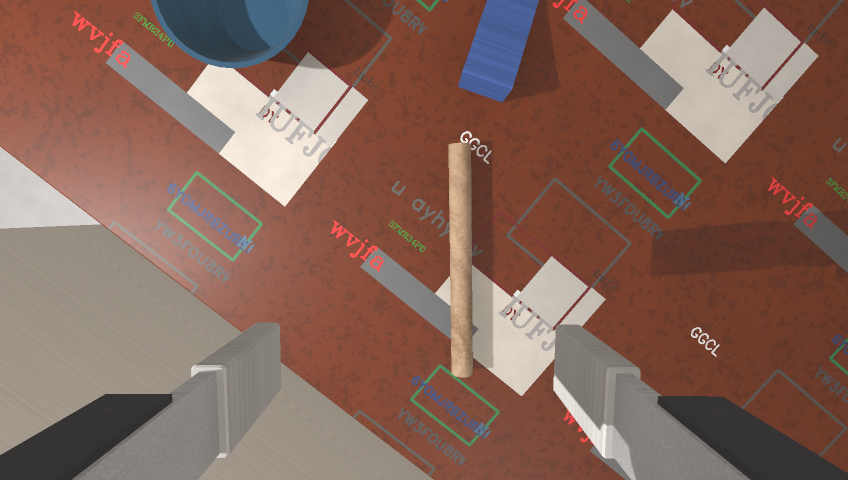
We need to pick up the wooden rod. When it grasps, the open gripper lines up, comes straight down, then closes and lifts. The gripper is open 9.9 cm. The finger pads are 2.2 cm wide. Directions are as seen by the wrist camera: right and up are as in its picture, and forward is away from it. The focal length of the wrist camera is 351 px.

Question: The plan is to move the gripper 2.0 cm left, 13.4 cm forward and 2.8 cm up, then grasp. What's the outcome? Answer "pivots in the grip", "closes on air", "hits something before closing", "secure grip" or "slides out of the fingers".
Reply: hits something before closing

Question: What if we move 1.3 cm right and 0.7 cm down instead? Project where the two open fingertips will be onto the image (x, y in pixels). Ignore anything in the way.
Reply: (318, 376) and (590, 377)

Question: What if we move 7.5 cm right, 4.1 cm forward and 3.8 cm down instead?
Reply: (473, 408) and (679, 408)

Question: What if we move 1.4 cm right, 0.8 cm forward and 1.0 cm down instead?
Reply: (324, 376) and (581, 377)

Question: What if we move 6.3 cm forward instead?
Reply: (328, 317) and (510, 318)
